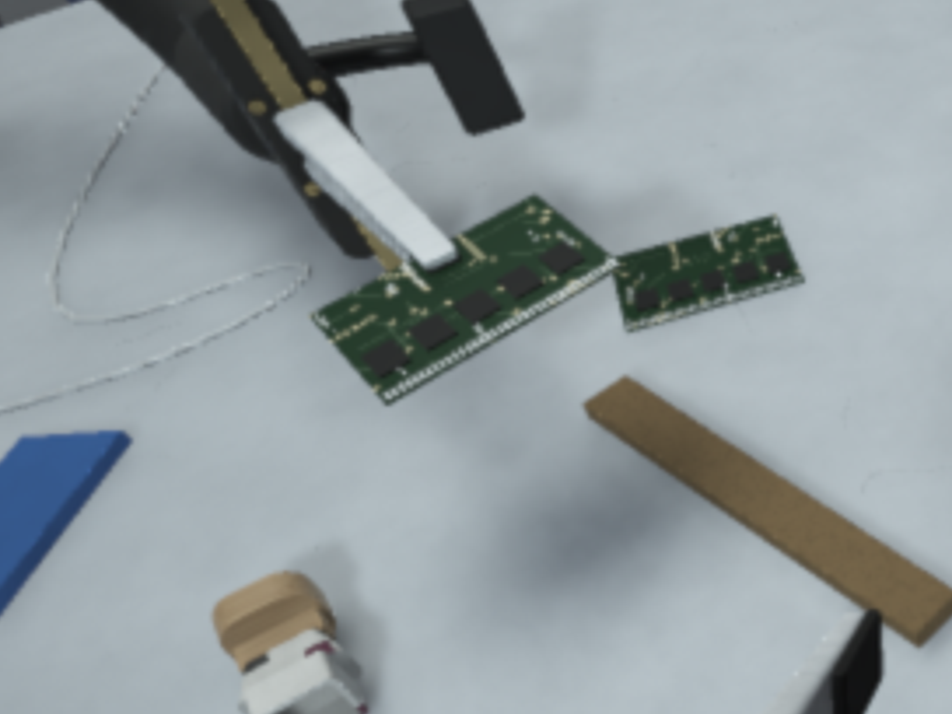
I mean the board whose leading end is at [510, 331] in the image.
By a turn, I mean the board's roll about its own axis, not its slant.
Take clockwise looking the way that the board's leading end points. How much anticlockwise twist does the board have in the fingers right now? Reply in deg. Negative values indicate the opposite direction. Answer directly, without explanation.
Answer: -4
